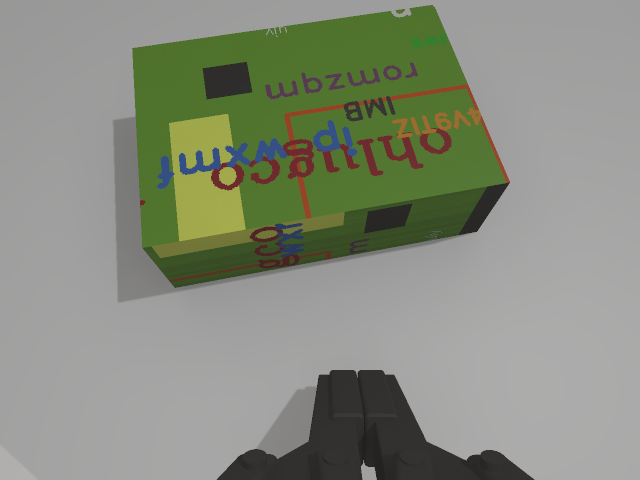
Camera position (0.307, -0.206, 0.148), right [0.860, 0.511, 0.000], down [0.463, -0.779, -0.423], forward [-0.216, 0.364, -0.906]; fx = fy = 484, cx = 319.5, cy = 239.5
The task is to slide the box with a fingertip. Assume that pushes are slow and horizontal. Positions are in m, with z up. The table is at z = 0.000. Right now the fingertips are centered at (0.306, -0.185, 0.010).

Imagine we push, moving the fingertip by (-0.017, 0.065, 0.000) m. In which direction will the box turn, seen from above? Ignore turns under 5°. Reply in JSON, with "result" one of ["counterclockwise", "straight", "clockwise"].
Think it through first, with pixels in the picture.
The push goes from (356, 391) to (407, 190).
In the picture, it goes mostly up.
The center of mass is at (308, 141). Projected to the push's height, it's at (308, 152).
The push's line passes right of the center of mass.
Pushing up, right of the center of mass, turns it counterclockwise.
Answer: {"result": "counterclockwise"}
